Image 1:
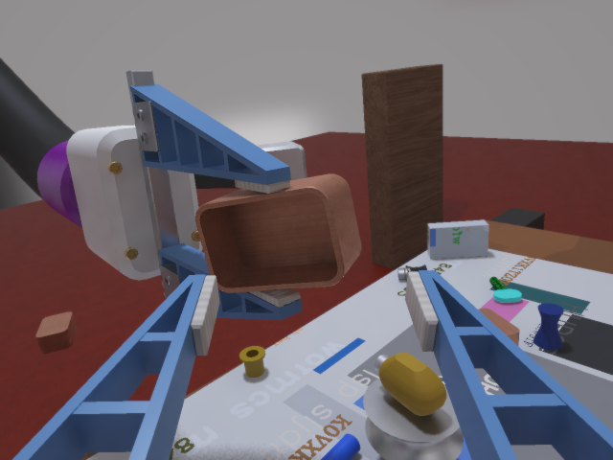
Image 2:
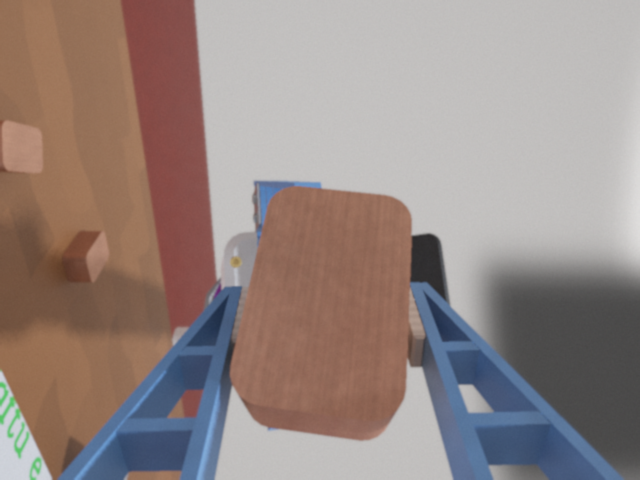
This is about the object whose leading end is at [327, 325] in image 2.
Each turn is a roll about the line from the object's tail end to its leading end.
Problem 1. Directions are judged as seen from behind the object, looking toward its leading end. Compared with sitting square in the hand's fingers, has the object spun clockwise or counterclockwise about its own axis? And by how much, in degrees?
9° clockwise
